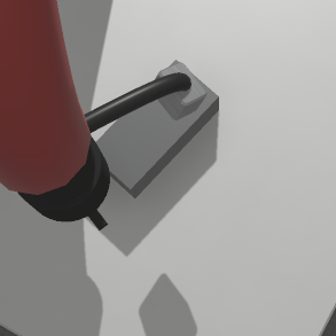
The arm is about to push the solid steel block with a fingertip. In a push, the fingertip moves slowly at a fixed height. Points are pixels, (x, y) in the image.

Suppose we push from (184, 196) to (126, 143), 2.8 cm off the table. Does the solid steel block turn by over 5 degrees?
Yes
